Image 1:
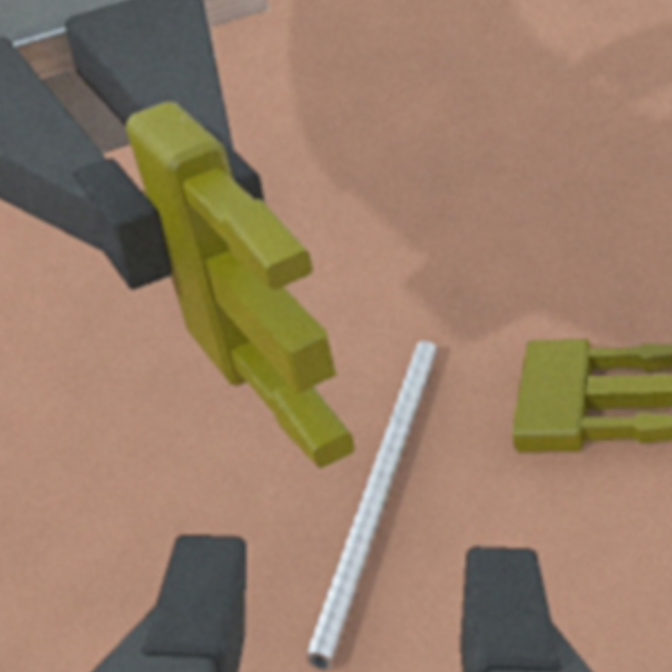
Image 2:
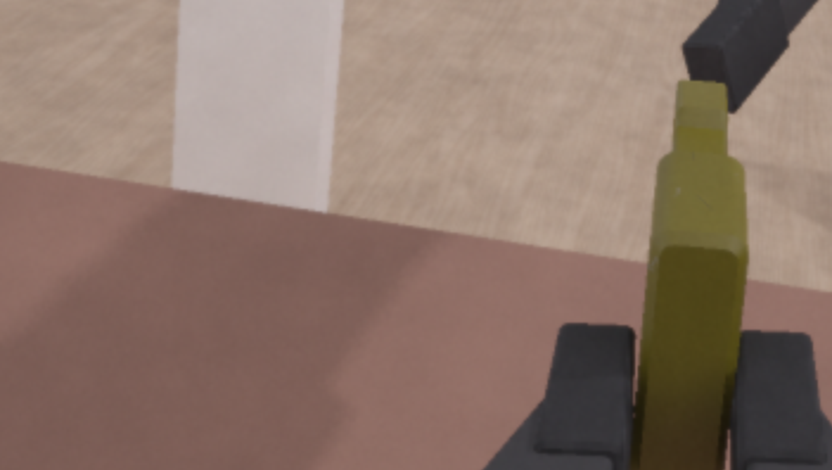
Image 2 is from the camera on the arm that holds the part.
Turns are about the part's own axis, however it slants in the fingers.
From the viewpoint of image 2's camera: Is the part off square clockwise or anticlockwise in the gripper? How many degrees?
clockwise, 3°
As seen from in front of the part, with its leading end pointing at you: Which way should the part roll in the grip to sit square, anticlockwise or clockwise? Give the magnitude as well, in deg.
clockwise, 3°
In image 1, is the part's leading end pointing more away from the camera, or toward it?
toward
